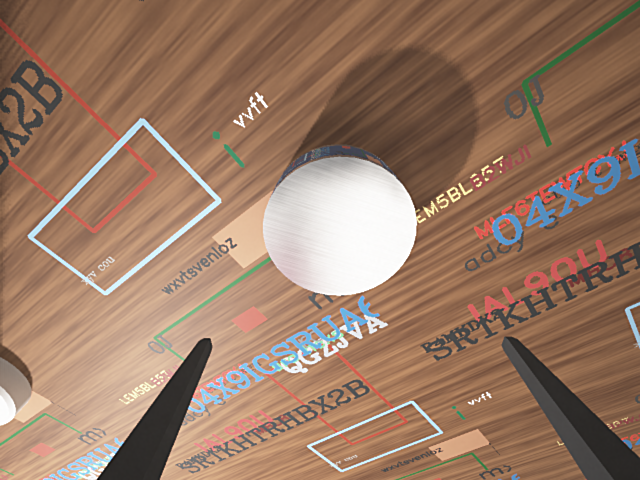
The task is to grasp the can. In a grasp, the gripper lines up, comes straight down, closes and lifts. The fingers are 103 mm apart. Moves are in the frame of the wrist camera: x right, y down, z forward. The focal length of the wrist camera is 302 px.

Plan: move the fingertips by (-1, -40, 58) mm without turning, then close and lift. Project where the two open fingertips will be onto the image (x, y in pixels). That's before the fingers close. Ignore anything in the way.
(247, 233) and (436, 230)

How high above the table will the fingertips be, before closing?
37 mm

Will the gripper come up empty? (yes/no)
yes
